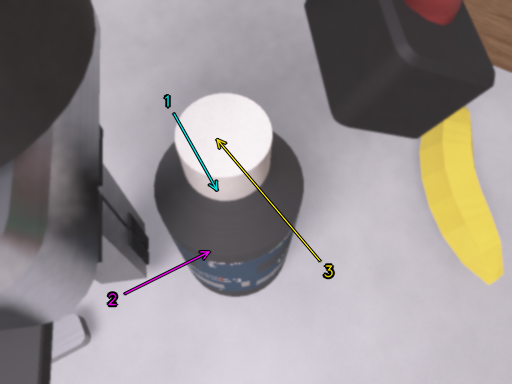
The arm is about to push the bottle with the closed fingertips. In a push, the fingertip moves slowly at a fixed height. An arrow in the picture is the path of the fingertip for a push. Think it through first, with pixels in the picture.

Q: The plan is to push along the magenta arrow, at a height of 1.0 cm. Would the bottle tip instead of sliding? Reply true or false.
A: Center of mass: (232, 213)
Path: (124, 293) to (209, 251)
The push is 1.0 cm up, and the edge of the base is 2.7 cm past the center of mass.
Tipping takes table friction over about 2.7, and most tables have less.
Answer: false
